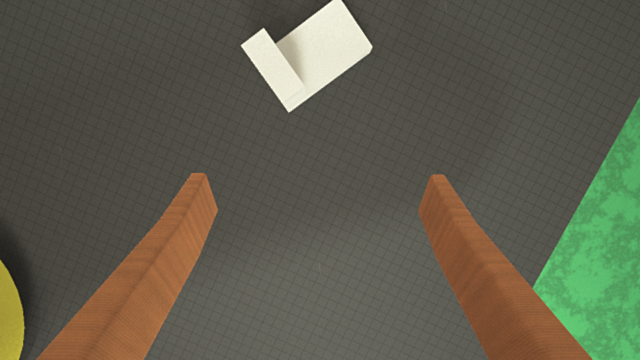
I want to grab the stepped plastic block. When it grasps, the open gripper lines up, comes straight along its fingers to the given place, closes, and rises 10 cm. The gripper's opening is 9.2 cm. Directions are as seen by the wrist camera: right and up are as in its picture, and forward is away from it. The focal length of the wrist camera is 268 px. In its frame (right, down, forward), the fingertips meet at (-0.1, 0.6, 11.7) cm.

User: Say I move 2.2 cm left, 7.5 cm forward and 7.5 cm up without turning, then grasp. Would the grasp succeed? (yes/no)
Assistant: yes
